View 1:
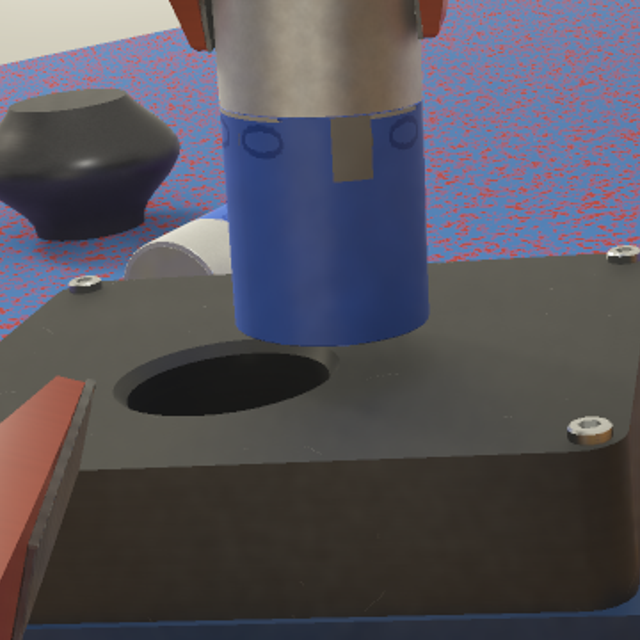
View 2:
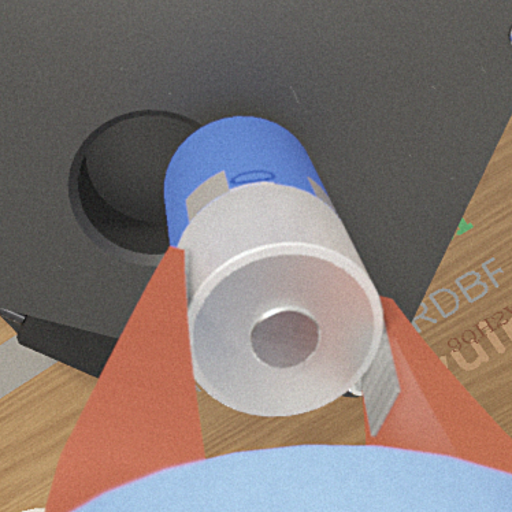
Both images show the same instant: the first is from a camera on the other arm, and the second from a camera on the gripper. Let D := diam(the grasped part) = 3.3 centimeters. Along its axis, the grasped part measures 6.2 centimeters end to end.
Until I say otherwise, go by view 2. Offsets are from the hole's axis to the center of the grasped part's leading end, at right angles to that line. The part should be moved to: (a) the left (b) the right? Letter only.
a
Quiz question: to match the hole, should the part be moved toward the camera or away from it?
Away from it
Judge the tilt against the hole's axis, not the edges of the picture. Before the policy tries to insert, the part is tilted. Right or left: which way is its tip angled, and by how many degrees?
Left, 4 degrees
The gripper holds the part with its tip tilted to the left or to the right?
The tip is tilted to the left.
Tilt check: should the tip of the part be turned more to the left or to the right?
right
